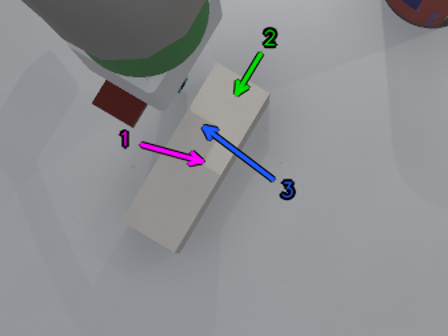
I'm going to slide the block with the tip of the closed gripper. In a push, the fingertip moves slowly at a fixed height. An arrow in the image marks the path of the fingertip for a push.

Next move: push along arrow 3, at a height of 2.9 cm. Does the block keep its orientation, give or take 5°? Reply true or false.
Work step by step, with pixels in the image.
The push goes from (272, 179) to (204, 127).
In the image, it goes mostly left.
The center of mass is at (197, 159).
The push's line passes above the center of mass.
Pushing left, above the center of mass, turns it counterclockwise.
Answer: false
